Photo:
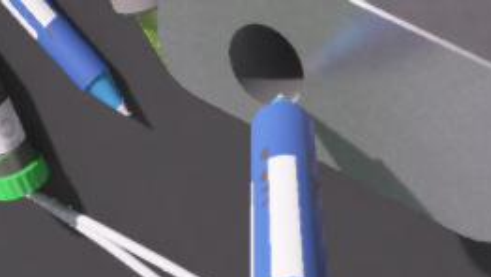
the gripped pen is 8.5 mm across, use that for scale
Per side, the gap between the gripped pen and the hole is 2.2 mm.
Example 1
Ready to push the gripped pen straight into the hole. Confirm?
Not yet. Tilt the gripped pen's tail end 18° toward the top of the picture and 30° further from the camera, pivoting on its leading end. Move the gripped pen 0.0045 m toward the top of the picture. Then slide it straight in.
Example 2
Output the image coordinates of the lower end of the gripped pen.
(280, 97)
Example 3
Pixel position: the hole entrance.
(265, 66)
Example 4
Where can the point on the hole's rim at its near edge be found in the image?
(290, 43)
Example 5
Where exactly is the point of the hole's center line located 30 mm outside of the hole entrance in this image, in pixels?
(143, 179)
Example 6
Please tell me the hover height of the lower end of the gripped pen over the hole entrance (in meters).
0.0029 m
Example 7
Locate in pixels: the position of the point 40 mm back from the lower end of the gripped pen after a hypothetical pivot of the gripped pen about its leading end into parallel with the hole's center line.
(111, 259)
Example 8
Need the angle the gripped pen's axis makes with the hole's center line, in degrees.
34°
